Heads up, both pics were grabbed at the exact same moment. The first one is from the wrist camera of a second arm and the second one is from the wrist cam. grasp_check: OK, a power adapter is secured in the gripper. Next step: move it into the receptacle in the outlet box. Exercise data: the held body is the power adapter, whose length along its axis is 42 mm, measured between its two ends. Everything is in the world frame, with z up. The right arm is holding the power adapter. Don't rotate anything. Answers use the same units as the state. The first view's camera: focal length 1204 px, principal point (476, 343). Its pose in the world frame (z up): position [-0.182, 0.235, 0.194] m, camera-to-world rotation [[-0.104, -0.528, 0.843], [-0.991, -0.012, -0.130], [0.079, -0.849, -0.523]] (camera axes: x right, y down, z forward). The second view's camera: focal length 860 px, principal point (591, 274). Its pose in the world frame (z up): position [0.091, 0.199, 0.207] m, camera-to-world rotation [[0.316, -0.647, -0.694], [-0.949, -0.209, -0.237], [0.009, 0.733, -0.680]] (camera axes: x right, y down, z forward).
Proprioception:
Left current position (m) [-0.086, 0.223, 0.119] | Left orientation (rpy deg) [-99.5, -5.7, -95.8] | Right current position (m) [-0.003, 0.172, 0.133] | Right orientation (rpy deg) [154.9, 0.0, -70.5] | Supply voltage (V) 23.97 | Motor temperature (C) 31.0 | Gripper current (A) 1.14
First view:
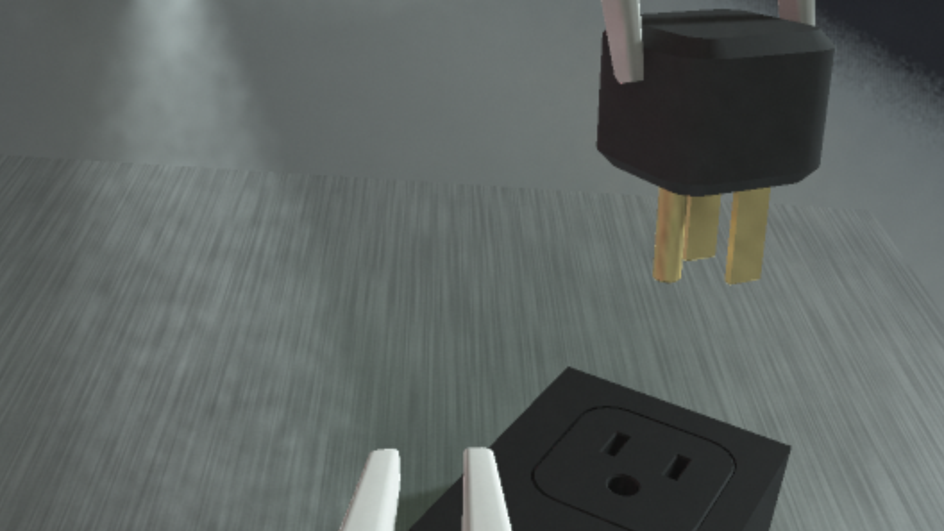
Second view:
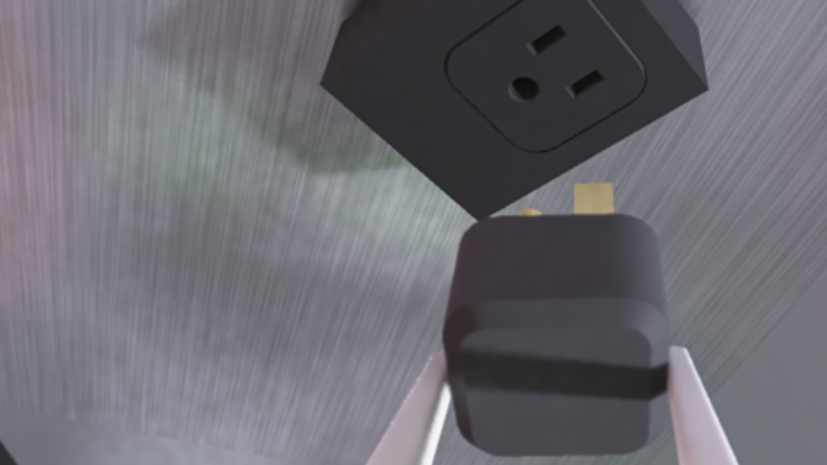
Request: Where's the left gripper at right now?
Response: [-0.086, 0.223, 0.119]

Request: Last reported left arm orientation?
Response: [-99.5, -5.7, -95.8]

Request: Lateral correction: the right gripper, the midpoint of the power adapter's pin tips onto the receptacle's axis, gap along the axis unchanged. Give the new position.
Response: [-0.004, 0.176, 0.133]

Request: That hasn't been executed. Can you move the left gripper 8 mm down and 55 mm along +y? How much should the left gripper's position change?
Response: [0.000, 0.055, -0.008]
